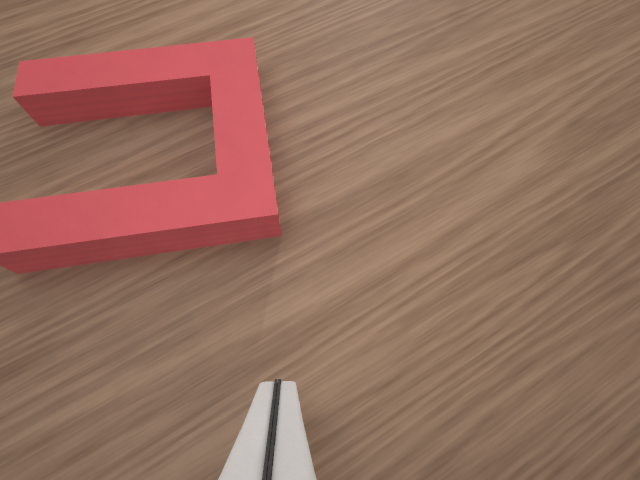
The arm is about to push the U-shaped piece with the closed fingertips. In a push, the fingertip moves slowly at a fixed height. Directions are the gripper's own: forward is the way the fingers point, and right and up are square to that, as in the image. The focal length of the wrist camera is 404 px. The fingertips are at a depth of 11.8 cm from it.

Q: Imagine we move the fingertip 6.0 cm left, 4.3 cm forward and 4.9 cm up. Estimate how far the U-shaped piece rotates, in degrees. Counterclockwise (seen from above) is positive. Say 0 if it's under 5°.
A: -15

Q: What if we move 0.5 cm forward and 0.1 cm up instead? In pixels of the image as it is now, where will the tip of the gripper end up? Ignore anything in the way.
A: (279, 379)
